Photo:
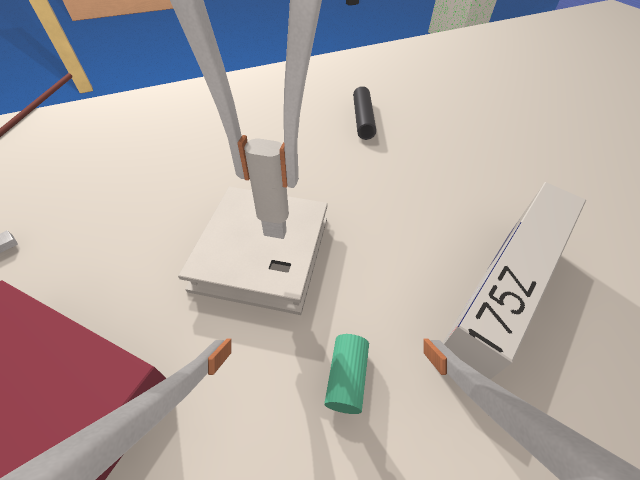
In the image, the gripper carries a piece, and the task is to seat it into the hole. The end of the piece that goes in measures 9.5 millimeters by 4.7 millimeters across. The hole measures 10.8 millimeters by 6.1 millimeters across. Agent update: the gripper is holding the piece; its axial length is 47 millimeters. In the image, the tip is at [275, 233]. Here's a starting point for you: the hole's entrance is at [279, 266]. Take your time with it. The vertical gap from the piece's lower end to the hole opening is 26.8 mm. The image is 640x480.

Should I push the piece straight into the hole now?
Yes. It's lined up and straight, so guide it straight in.
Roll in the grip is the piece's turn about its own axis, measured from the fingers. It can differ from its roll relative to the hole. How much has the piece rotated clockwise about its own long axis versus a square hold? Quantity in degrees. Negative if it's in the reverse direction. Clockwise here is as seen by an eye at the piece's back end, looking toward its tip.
-2
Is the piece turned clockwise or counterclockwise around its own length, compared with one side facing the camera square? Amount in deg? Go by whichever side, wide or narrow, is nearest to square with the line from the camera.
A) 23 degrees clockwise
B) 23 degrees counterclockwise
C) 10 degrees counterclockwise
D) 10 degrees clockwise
A
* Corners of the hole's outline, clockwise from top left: [271, 259], [291, 263], [288, 272], [268, 269]
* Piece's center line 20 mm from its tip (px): [271, 202]
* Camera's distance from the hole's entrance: 17.8 cm
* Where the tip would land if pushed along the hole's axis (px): [279, 266]
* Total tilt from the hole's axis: 0 degrees
